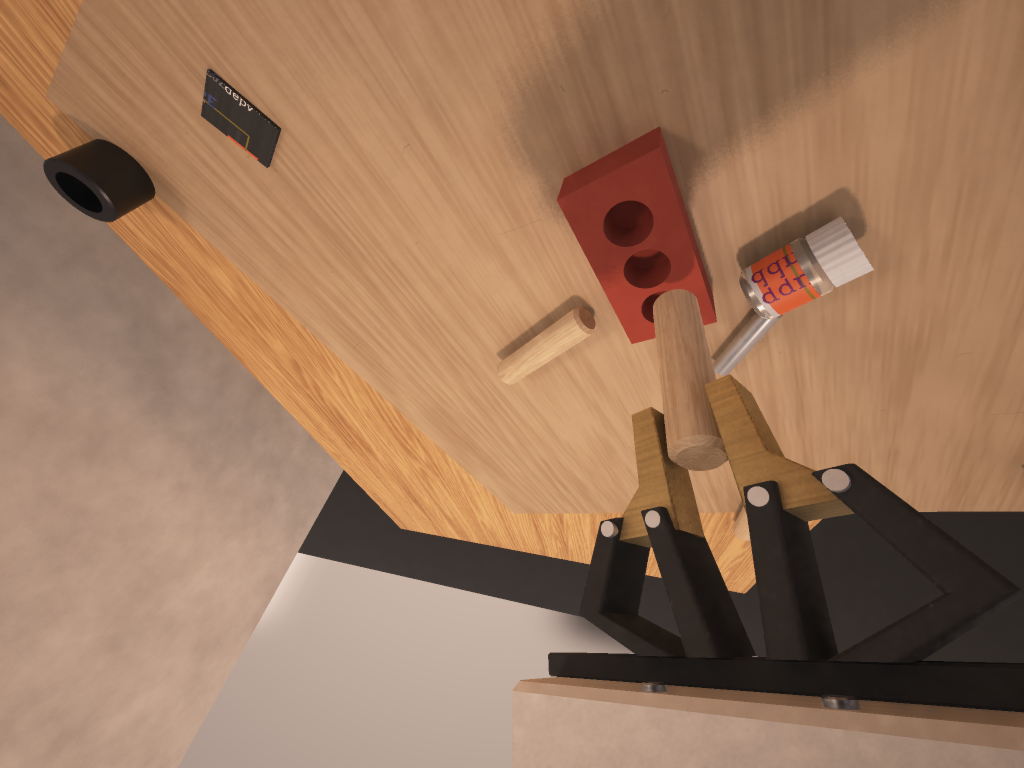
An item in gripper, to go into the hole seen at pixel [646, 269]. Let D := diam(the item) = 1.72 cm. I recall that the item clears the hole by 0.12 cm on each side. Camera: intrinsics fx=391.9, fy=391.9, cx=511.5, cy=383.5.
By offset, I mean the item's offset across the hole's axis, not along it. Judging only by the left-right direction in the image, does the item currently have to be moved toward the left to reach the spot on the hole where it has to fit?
Yes

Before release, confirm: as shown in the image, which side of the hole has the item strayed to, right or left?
Right

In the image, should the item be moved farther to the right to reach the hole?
No

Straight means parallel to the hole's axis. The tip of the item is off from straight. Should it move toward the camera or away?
toward

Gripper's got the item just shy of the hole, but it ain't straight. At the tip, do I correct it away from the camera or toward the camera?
Toward

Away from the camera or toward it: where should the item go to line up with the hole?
Toward it

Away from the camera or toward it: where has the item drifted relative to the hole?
Away from it

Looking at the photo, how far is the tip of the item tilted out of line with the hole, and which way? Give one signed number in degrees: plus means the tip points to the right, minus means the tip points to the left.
-4°
